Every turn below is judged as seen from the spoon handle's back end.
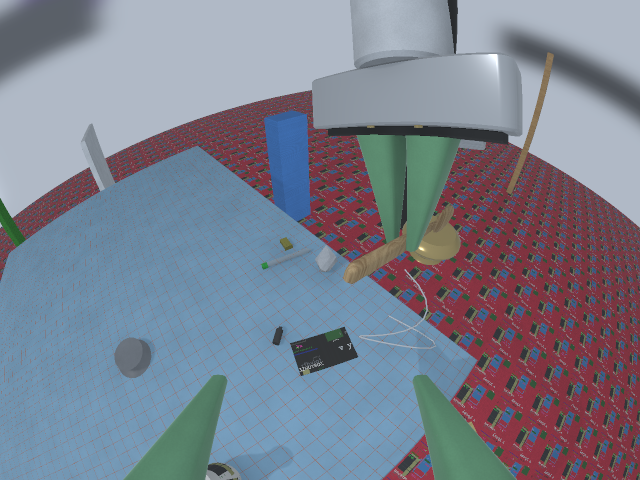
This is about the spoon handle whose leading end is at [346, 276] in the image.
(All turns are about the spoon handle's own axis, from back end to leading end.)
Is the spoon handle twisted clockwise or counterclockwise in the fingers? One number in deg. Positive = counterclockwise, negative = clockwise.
+18

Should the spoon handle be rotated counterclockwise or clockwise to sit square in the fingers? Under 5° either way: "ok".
clockwise
